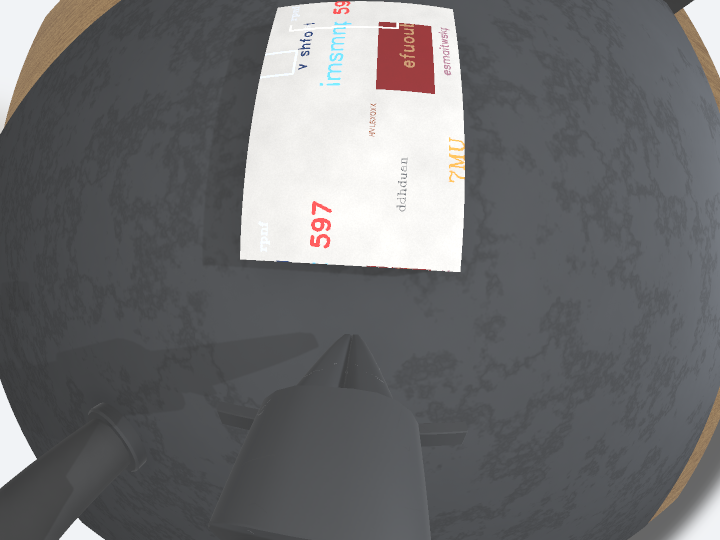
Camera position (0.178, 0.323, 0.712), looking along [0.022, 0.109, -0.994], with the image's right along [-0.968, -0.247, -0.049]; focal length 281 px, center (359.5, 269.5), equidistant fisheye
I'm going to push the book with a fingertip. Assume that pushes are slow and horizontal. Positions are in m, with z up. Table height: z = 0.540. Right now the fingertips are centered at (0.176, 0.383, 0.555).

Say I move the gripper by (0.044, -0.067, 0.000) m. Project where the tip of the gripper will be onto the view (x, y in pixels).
(306, 210)

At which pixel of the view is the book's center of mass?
(357, 111)

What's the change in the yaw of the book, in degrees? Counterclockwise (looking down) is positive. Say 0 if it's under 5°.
-9

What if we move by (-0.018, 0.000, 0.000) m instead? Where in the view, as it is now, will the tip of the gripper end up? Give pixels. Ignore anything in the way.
(380, 348)
